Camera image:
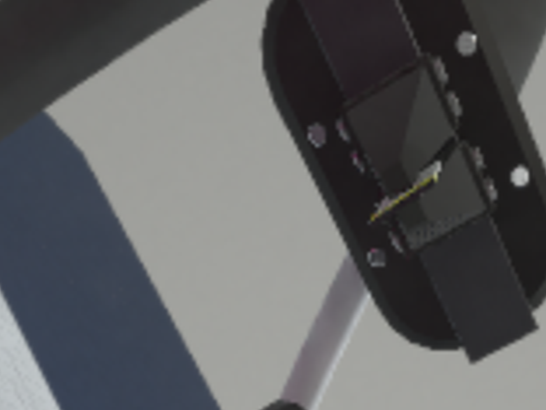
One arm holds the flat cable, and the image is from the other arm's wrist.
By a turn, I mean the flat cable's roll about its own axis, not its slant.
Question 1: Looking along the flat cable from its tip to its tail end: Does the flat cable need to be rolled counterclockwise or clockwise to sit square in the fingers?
clockwise
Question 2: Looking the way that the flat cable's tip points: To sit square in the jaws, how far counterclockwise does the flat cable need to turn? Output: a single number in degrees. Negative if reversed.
4
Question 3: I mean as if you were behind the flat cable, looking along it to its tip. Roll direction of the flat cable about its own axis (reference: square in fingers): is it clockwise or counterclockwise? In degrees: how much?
4° clockwise
